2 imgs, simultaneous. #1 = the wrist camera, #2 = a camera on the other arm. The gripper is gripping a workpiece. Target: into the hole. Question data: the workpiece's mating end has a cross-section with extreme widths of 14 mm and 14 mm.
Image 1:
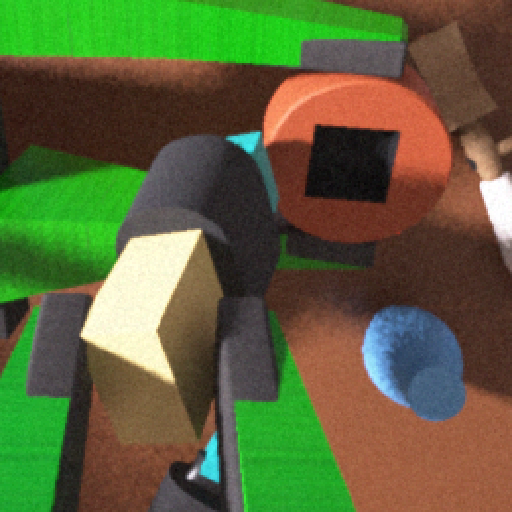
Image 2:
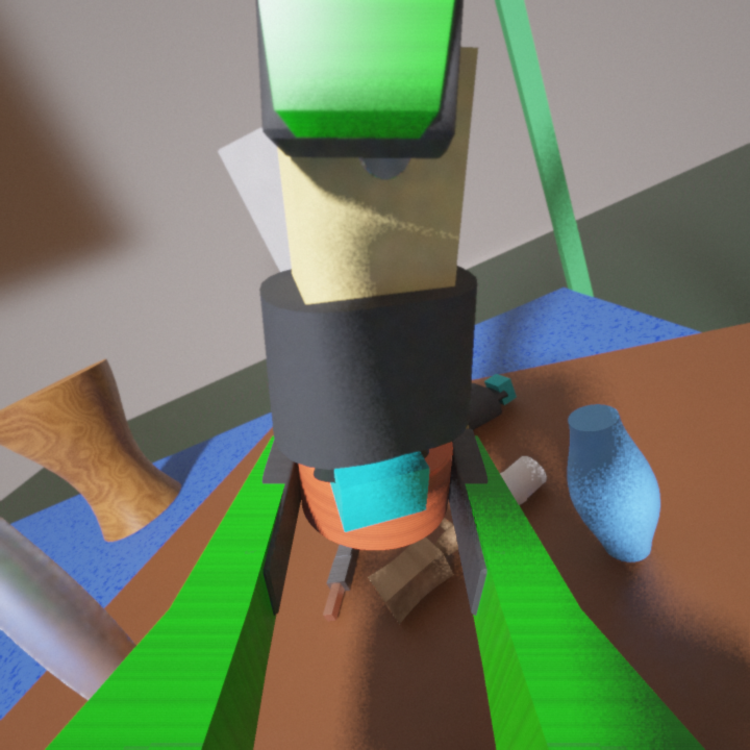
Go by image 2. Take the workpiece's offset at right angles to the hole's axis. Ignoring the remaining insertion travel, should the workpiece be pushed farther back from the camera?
Yes.

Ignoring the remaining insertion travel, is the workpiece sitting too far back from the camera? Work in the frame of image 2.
No.

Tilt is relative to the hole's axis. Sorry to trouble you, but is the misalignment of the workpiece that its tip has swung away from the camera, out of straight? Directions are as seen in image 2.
Yes

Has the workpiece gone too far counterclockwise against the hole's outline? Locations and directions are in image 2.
Yes

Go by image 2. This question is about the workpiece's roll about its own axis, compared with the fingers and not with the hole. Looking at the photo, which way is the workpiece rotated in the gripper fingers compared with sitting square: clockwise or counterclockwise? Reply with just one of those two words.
counterclockwise

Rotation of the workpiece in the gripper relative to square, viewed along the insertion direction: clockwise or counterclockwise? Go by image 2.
Counterclockwise

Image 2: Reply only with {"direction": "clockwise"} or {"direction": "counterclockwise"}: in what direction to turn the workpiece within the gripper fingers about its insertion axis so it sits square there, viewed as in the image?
{"direction": "clockwise"}
